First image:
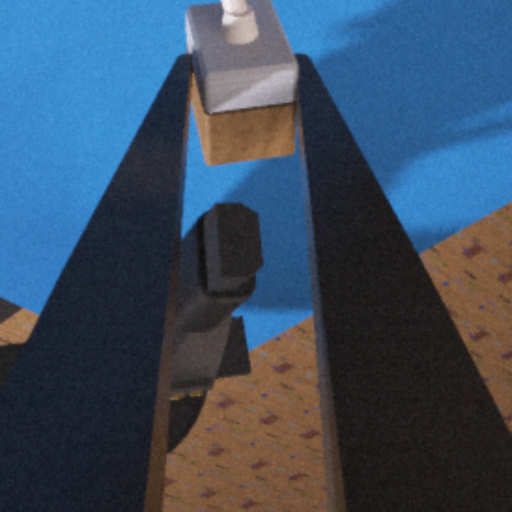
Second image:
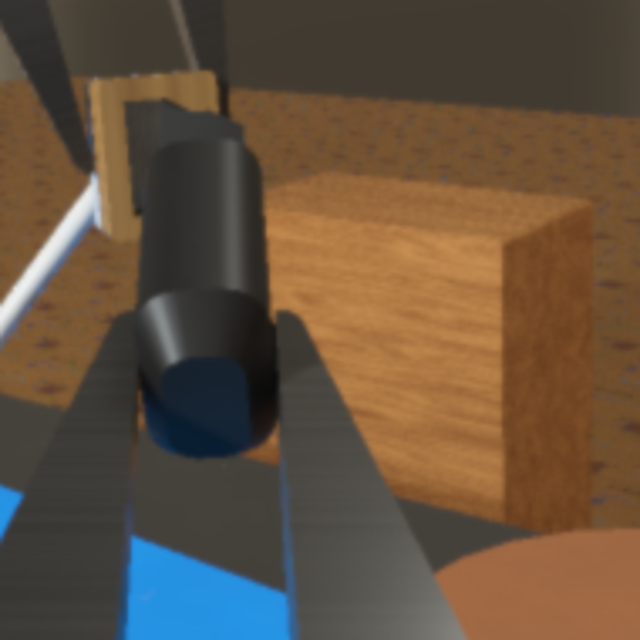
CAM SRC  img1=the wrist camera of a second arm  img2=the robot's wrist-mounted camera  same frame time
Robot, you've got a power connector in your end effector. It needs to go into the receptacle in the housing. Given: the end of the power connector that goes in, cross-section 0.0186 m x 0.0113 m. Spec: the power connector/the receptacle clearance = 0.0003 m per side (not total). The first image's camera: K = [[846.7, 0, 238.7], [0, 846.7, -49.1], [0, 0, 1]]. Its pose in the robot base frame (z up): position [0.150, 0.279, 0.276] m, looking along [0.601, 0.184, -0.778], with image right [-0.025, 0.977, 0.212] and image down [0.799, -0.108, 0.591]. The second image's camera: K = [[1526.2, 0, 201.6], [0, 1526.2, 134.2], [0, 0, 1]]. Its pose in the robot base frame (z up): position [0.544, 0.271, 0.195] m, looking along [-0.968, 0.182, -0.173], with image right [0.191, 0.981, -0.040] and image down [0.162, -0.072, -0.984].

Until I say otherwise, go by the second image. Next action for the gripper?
Tilt the power connector's rear end 9.7° to the right and 27.0° toward the top of the picture, pivoting on its tip. Roll it 2.3° clockwise, as seen from its rear end. Then guide it straight in.
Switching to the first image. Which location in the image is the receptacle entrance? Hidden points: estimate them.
(239, 119)
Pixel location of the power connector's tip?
(239, 238)
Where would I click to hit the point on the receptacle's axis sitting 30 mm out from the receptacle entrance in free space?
(239, 213)
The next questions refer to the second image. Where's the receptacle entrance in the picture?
(163, 156)
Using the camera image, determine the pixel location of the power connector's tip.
(207, 167)
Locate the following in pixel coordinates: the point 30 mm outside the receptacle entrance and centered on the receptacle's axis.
(196, 165)
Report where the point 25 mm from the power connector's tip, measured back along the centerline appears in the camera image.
(207, 265)
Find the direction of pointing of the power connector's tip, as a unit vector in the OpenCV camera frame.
[0.00, -0.48, 0.88]
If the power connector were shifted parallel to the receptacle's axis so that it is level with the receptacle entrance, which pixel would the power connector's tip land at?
(163, 155)
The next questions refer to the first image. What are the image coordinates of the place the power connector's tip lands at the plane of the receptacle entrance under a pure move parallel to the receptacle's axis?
(239, 119)
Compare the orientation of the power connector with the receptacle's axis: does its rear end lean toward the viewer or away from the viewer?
Away
